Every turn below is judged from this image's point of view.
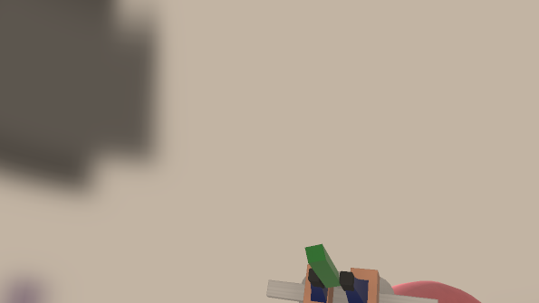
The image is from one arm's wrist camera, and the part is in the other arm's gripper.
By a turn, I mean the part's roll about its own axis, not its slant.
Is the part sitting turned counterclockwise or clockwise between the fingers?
counterclockwise
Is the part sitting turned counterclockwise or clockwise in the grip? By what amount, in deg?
counterclockwise, 17.0°
